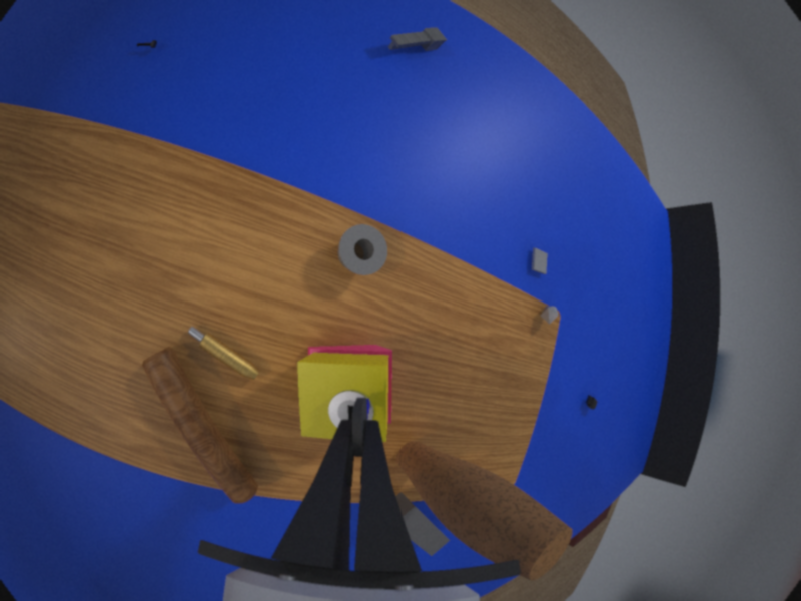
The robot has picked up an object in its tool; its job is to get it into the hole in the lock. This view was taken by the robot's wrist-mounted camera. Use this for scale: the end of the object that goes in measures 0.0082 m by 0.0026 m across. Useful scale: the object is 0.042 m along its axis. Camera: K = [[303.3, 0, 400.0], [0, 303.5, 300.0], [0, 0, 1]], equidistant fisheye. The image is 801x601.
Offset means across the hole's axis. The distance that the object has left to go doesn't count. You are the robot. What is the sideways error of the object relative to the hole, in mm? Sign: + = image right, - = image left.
+7 mm
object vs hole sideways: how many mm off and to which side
7 mm, right
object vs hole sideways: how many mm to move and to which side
7 mm, left
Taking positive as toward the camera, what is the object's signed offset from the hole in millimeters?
+8 mm
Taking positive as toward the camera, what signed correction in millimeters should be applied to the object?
-8 mm
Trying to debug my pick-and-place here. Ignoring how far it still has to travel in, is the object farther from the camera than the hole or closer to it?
Closer
